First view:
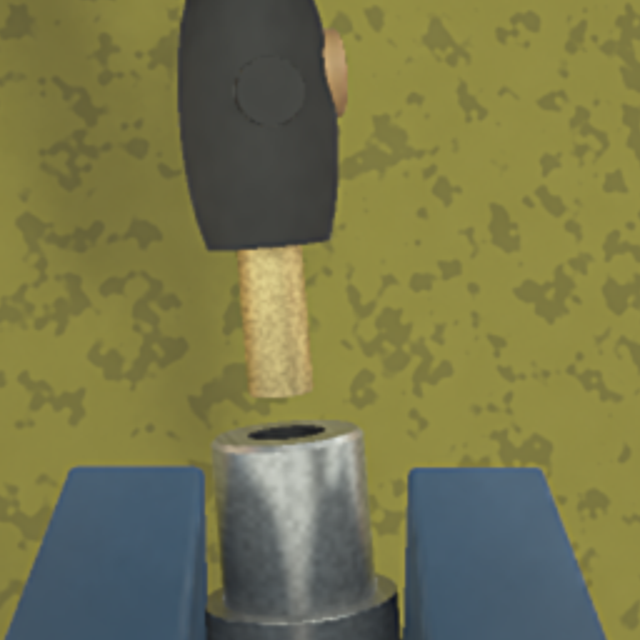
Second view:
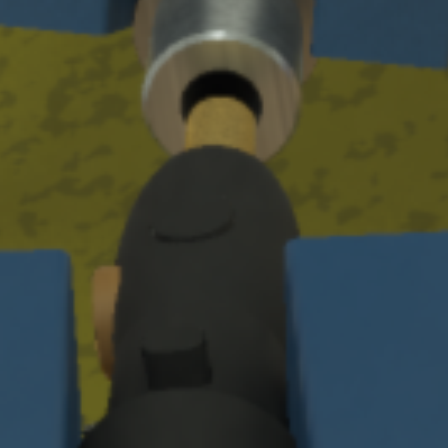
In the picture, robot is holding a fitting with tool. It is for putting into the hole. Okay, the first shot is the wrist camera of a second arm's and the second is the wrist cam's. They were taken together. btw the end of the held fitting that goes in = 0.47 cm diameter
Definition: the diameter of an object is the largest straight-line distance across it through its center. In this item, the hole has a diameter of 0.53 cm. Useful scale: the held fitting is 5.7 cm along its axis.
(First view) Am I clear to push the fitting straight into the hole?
Yes. It's lined up and straight, so push it straight in.
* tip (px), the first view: (281, 392)
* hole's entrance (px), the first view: (286, 432)
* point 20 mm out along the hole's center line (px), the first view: (263, 152)
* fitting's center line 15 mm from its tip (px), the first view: (263, 182)
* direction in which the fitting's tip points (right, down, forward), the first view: [0.08, 1.00, 0.01]
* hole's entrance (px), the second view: (221, 106)
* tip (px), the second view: (221, 126)
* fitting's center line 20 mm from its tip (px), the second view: (208, 289)
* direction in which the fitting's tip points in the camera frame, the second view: [0.06, -0.35, 0.93]
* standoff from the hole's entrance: 2.9 mm
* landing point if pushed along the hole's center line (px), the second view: (223, 106)
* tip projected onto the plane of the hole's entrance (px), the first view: (284, 432)
